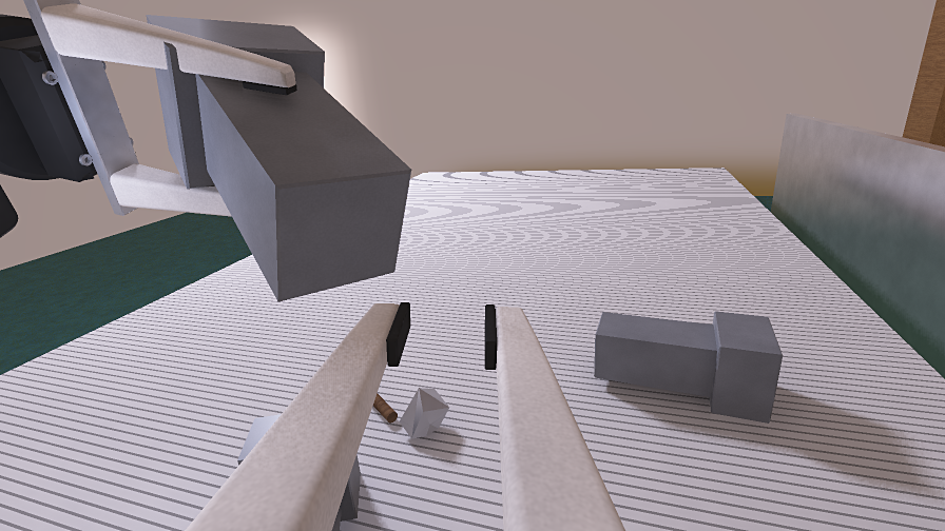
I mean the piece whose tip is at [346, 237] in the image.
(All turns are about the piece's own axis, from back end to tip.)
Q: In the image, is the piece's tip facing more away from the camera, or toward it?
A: toward
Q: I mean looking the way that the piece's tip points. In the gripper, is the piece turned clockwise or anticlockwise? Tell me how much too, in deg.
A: 6° anticlockwise
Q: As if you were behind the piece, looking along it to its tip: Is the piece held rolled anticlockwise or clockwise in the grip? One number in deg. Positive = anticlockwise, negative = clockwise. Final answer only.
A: 6
